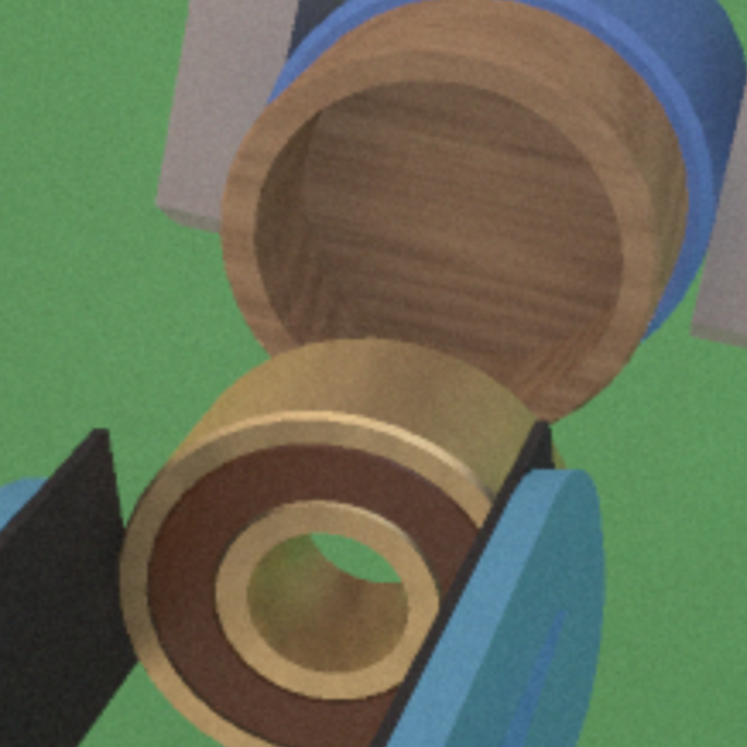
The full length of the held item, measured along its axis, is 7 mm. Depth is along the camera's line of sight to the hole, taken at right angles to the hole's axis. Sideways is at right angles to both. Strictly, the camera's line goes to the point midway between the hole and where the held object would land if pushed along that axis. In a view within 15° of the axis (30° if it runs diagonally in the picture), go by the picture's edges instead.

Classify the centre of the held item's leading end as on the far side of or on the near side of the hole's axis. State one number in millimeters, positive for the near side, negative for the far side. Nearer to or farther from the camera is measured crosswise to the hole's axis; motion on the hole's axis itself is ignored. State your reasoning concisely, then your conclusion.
Leading end at [380, 517], hole at [438, 251]
Gap along the axis ≈ 12.9 mm
Pushed straight in, it lands at [457, 390]
Its miss has a component of 111.1 px to the far side
Scale that way ≈ 14.38 px/mm
Offset = 111.1 / 14.38 = 7.7 mm
=> -7.7
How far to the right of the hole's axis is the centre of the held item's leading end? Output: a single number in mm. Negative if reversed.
5.6
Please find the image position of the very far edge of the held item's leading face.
[287, 658]
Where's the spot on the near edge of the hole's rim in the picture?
[530, 109]
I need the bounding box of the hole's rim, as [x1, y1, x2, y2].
[254, 81, 622, 414]
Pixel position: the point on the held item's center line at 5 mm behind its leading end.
[345, 575]
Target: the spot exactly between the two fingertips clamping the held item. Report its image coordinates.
[337, 537]
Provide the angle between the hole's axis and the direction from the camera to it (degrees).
33
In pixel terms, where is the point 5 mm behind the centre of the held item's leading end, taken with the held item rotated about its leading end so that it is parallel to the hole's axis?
[345, 575]
